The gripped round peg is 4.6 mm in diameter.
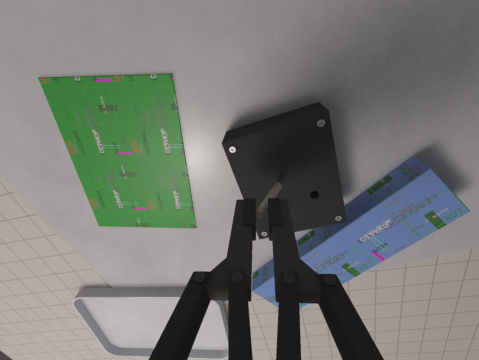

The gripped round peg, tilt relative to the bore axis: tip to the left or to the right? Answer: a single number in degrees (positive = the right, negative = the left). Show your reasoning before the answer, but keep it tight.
Tip at x=278, y=185
30 mm back along its center line: x=261, y=209
If it were straight, that would be at x=282, y=214
The difference has a component of 18.8 px to the left
At about 1.83 px/mm, that's 18.8 / 1.83 = 10.3 mm
Its tail end leans asin(10.3 / 30) = 20° that way, so its tip points to the right
So: 20
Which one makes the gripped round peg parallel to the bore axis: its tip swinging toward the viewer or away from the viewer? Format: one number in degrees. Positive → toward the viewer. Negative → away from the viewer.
9
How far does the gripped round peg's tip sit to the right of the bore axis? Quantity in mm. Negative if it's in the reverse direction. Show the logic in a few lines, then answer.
Tip at x=278, y=185, bore at x=314, y=194
Gap along the axis ≈ 4.8 mm
Pushed straight in, it lands at x=277, y=182
Its miss has a component of 32.4 px to the left
Scale that way ≈ 1.52 px/mm
Offset = 32.4 / 1.52 = 21.3 mm
So: -21.3
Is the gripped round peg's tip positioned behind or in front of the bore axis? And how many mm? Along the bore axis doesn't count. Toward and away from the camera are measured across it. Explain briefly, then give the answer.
Tip at x=278, y=185, bore at x=314, y=194
Gap along the axis ≈ 4.8 mm
Pushed straight in, it lands at x=277, y=182
Its miss has a component of 21.1 px toward the viewer
Scale that way ≈ 1.26 px/mm
Offset = 21.1 / 1.26 = 16.7 mm
So: in front, 16.7 mm
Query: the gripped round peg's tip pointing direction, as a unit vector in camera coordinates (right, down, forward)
[0.43, -0.42, 0.80]
